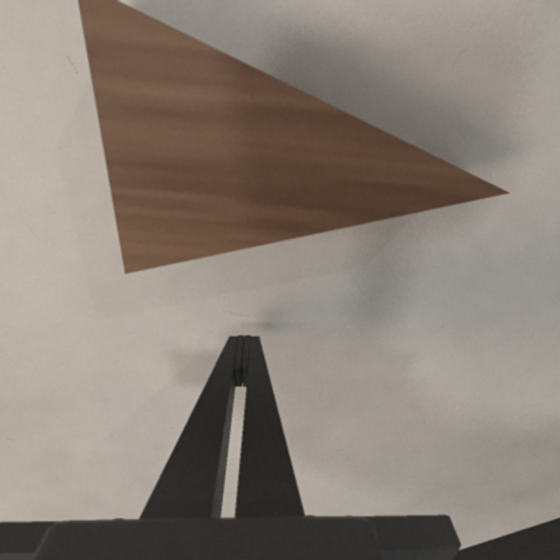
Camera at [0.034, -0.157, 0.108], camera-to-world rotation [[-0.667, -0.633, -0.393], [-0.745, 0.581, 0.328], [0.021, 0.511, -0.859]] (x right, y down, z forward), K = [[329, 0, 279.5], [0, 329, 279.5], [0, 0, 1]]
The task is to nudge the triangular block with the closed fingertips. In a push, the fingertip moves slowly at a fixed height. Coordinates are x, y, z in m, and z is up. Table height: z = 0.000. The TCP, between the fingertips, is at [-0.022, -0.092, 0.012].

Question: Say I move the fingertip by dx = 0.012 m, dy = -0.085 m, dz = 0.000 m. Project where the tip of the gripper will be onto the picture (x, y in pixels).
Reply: [427, 168]

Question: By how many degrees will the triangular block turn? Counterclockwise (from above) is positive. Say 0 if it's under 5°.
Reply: 14

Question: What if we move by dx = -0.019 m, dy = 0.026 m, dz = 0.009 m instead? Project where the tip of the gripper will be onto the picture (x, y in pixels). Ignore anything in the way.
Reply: [231, 417]
